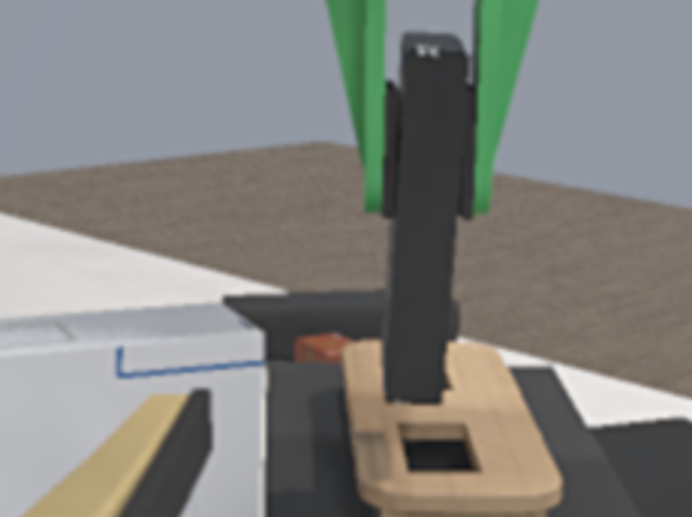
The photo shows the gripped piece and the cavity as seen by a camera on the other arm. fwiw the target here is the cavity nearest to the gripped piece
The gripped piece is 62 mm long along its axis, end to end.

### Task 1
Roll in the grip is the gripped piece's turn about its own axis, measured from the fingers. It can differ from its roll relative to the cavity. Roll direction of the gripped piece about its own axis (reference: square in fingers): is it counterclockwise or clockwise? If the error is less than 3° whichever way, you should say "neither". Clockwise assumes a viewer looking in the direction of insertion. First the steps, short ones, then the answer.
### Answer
Across its leading end, its midline runs from (386, 381) to (434, 384)
Square in the fingers, that would run from (386, 381) to (434, 384)
So it's rolled about 0°
=> neither

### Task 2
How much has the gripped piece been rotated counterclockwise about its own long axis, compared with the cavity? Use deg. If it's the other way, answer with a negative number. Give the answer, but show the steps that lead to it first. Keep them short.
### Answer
Across its leading end, its midline runs from (386, 381) to (434, 384)
Matched to the cavity, that would run from (386, 382) to (434, 383)
So it's rolled about 2° clockwise
=> -2

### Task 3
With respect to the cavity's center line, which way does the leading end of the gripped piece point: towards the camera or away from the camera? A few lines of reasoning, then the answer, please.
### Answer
If it were straight, the gripped piece would be seen about 73° from end-on
It's seen about 71° from end-on
Its rear end leans 73 - 71 = 2° towards the camera, so its leading end points away from the camera
=> Away

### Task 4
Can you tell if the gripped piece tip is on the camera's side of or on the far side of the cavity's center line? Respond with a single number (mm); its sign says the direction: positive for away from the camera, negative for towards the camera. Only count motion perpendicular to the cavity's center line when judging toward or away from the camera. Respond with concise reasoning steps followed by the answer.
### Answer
Leading end at (410, 382), cavity at (437, 446)
Gap along the axis ≈ 11.7 mm
Pushed straight in, it lands at (407, 443)
Its miss has a component of 1.7 px away from the camera
Scale that way ≈ 1.79 px/mm
Offset = 1.7 / 1.79 = 0.9 mm
=> 0.9
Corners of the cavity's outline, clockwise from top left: (396, 422), (465, 422), (483, 474), (407, 473)
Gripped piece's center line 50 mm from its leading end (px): (429, 110)
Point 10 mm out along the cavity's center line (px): (440, 394)
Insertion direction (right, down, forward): [-0.05, 0.97, 0.23]
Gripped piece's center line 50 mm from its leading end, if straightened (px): (422, 108)
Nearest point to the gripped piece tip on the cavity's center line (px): (440, 385)
